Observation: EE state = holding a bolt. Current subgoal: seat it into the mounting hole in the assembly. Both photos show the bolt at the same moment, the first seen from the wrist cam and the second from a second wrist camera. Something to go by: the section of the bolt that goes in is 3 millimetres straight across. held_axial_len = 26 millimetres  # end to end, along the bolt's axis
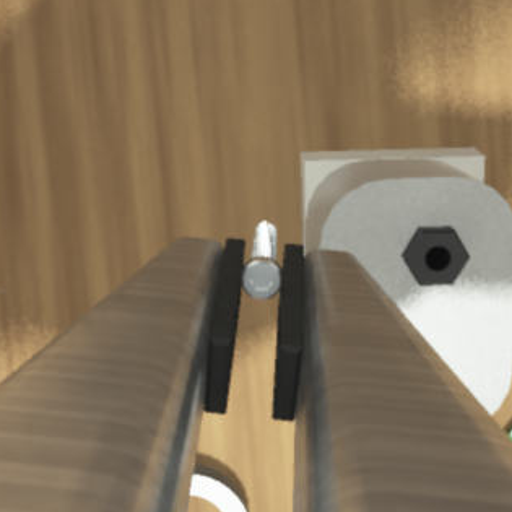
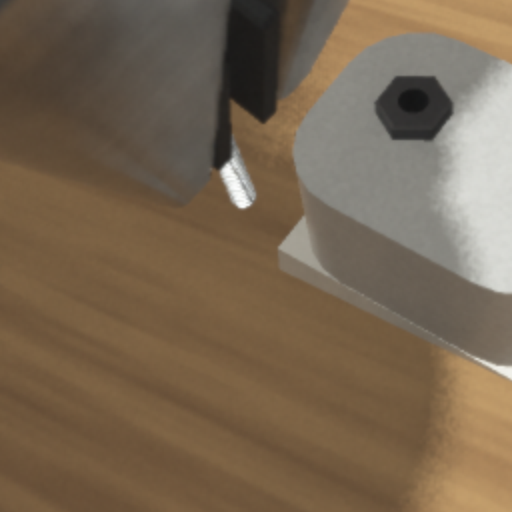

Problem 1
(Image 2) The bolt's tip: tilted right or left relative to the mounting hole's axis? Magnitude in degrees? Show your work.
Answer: Tip at (244, 197)
10 mm back along its center line: (225, 152)
If it were straight, that would be at (231, 147)
The difference has a component of 6.2 px left
At about 9.15 px/mm, that's 6.2 / 9.15 = 0.7 mm
Its tail end leans asin(0.7 / 10) = 4° that way, so its tip points right
=> right, 4°
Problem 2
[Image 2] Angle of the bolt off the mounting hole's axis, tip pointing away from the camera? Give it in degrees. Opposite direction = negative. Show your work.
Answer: If it were straight, the bolt would be seen about 35° from end-on
It's seen about 32° from end-on
Its tail end leans 35 - 32 = 3° toward the camera, so its tip points away from the camera
=> 3
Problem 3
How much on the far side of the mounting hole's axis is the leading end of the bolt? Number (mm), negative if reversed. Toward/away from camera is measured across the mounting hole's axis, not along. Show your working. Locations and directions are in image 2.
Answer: Image 2: tip at (244, 197), mounting hole at (413, 100)
Image 1: tip at (266, 232), mounting hole at (438, 258)
Let g be the gap along the axis, d the offset away from image 2's camera, and s the offset to the right in image 2
s ≈ -21.7 mm
In image 2 it looks -9.7 mm out along the axis: 0.61 g + 0.79 d + 0.08 s = -9.7
In image 1 it looks 14.0 mm across the axis (down is positive): -1.0 d + 0.05 s = 14.0
Solving: g = 6.5 mm, d = -15.1 mm
=> -15.1
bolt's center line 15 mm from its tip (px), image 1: (263, 257)
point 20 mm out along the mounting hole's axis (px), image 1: (477, 298)
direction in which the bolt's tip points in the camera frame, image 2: [0.20, 0.47, 0.86]
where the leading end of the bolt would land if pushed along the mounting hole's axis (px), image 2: (252, 227)
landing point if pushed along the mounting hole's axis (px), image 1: (262, 222)
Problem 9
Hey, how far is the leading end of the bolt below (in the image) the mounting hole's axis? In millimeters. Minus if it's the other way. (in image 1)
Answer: -5.6
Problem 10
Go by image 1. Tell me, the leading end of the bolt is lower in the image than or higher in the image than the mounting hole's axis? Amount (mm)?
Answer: higher, 5.6 mm
